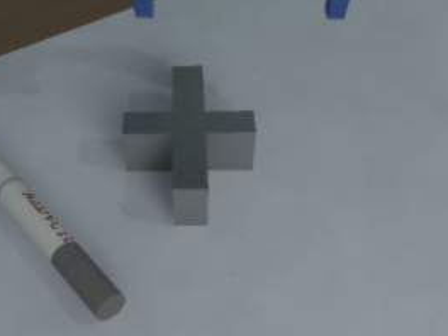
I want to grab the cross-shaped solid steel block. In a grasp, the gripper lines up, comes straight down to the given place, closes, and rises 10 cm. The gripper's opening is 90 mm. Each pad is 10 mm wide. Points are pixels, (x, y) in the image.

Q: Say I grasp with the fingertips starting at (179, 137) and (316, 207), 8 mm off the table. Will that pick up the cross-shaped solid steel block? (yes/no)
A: no
